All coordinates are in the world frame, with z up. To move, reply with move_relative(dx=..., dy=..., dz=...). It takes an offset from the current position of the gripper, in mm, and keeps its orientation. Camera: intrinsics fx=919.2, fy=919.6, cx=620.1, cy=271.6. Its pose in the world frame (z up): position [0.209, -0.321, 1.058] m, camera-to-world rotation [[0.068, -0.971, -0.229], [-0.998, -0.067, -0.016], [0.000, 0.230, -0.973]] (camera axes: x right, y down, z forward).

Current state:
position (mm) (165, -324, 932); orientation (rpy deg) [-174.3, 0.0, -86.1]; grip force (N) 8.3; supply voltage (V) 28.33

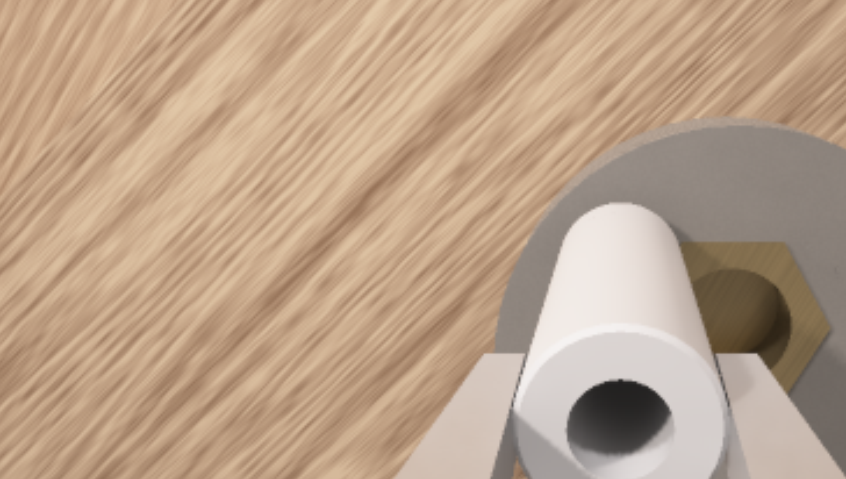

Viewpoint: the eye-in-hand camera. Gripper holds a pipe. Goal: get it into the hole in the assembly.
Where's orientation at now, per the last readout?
[-174.3, 0.0, -86.1]
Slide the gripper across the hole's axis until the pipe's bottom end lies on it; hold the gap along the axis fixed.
move_relative(dx=-14, dy=-26, dz=0)
